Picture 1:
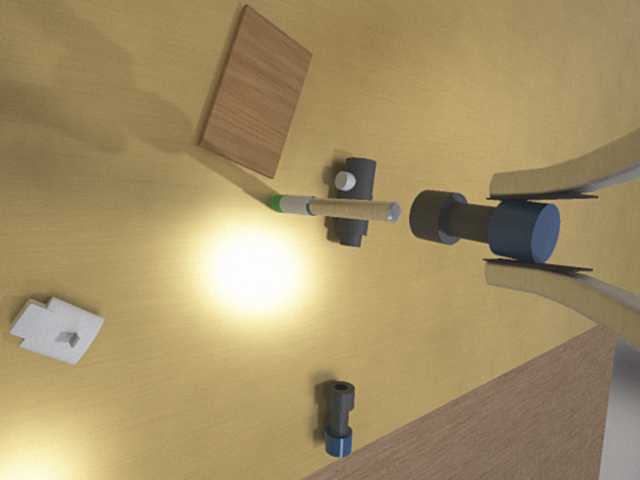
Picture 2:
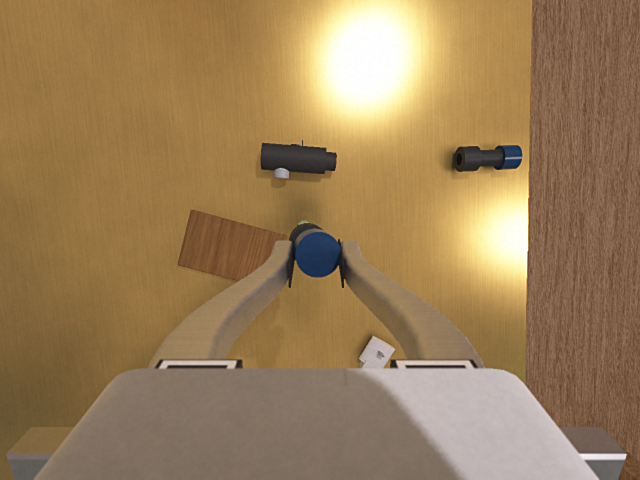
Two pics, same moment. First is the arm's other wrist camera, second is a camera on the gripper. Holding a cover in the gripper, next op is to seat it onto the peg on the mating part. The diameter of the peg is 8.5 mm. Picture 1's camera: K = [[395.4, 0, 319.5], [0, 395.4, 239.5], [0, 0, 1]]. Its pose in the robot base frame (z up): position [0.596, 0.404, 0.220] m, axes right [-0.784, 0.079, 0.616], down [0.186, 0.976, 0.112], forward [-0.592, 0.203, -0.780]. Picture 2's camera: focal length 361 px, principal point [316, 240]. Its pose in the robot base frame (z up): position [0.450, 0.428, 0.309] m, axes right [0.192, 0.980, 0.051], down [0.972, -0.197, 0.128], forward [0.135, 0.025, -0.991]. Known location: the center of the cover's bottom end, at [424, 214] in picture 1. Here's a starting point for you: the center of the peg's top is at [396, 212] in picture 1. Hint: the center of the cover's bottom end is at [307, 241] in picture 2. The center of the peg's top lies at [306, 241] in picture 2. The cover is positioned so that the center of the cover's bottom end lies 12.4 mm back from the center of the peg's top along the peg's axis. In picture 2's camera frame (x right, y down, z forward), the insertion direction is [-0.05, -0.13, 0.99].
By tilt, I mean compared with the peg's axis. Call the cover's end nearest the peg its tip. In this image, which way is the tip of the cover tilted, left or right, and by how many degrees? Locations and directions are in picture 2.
Left, 4 degrees
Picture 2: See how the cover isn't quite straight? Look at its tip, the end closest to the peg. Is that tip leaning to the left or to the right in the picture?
Left
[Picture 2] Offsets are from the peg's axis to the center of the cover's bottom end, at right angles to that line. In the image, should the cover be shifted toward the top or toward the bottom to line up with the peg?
Toward the bottom
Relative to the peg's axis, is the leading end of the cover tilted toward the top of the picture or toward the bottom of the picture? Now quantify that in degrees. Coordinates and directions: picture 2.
0 degrees
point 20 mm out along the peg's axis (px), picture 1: [438, 215]
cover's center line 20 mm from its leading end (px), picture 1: [472, 222]
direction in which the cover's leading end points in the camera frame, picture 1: [-0.61, -0.18, 0.77]
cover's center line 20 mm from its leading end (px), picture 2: [311, 246]
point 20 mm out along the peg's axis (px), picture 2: [307, 246]
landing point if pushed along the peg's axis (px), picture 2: [306, 238]
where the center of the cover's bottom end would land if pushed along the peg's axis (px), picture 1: [399, 212]
